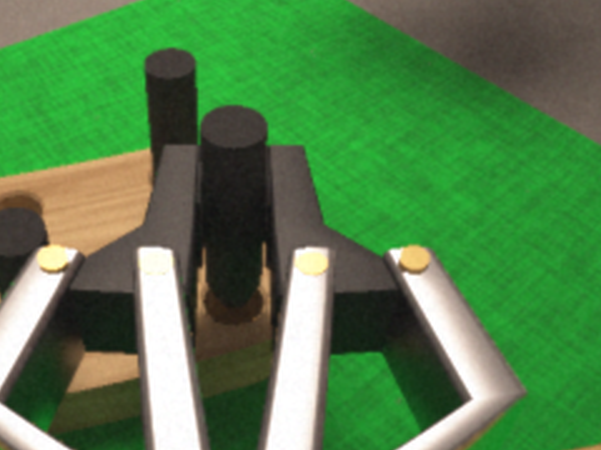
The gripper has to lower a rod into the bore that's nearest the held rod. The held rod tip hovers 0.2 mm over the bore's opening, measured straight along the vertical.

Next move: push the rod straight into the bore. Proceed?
Yes. It's lined up and straight, so guide it straight in.
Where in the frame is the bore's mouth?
(233, 298)
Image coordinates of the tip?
(233, 296)
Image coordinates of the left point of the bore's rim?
(203, 298)
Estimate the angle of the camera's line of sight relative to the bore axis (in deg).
37
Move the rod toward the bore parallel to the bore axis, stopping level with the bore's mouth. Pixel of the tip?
(233, 296)
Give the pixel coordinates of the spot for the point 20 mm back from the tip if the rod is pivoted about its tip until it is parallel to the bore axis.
(233, 230)
